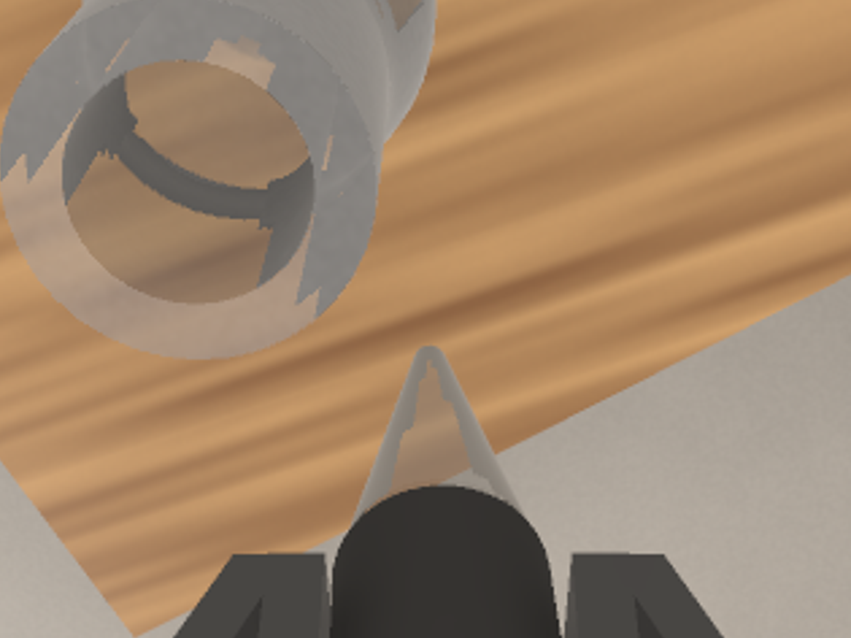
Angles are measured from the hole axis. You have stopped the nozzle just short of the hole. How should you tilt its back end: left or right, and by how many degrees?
Left, 2°
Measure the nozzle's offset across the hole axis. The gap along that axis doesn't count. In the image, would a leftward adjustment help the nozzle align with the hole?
Yes
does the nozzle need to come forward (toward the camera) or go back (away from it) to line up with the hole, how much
forward, 2.2 mm
